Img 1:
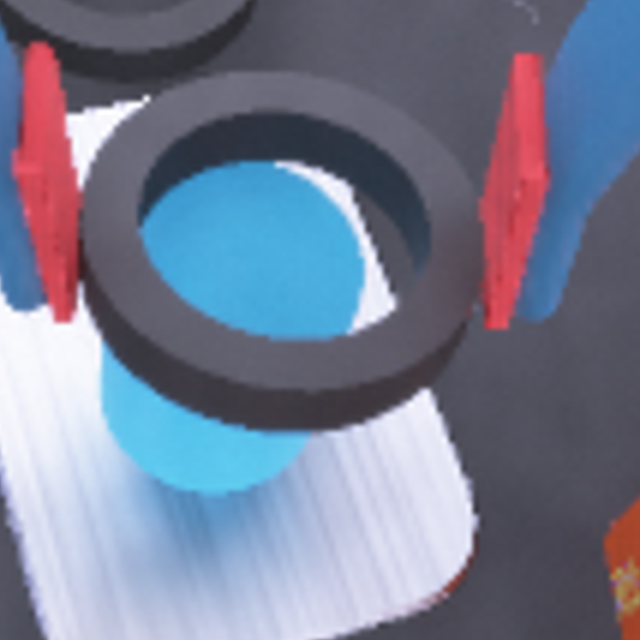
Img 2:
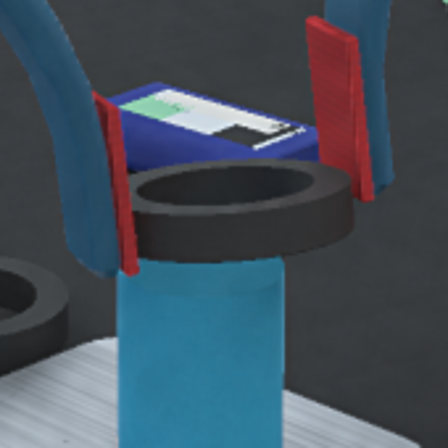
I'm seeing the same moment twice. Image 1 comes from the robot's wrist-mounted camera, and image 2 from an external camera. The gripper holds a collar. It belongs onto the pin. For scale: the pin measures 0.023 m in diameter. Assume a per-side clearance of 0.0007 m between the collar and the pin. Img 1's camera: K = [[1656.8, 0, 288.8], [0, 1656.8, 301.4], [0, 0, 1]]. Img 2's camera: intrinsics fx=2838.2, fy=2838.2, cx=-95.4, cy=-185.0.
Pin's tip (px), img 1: (238,264)
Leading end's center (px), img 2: (228,232)
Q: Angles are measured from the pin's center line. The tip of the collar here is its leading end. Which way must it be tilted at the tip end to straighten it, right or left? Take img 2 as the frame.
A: left
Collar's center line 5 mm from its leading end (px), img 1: (283,231)
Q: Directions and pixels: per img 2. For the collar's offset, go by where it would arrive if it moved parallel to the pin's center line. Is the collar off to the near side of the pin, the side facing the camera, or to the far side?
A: near
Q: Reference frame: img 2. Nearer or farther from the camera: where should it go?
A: farther
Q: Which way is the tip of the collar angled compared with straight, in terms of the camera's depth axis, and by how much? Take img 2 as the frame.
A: Toward the camera, 8.2°
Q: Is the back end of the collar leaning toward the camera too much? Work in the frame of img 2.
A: No
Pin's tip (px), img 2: (200,265)
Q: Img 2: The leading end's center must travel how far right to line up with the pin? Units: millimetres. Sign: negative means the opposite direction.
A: -3.9
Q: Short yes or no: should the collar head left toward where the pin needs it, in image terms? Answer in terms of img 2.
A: Yes
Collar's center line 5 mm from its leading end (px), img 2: (226,196)
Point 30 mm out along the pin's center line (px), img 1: (281,68)
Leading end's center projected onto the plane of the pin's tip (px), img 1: (268,296)
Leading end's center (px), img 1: (276,268)
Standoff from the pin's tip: 5.3 mm
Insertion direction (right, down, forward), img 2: [0.02, 0.97, 0.23]
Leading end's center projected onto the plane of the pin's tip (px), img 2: (228,269)
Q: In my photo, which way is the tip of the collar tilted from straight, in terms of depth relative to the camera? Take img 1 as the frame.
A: Toward the camera
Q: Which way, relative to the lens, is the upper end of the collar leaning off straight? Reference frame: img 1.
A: Away from the lens
